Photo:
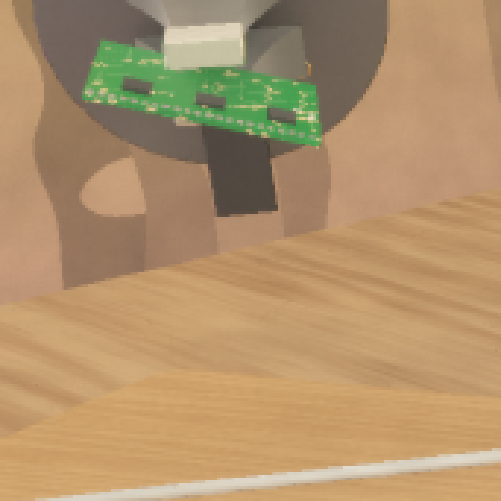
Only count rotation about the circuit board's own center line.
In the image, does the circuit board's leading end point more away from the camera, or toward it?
Toward
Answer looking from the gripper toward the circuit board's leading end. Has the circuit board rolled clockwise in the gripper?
No
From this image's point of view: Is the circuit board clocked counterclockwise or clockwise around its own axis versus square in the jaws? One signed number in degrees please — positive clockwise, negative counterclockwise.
19
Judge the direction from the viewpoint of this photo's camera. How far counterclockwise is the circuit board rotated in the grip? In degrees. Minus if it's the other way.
-19
